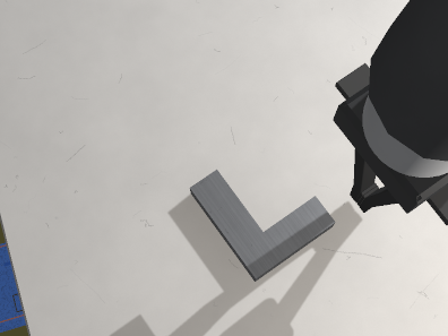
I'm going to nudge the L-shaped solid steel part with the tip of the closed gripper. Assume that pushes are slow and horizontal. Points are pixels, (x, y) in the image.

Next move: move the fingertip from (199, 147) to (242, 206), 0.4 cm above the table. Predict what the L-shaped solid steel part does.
It slides along with almost no turn.
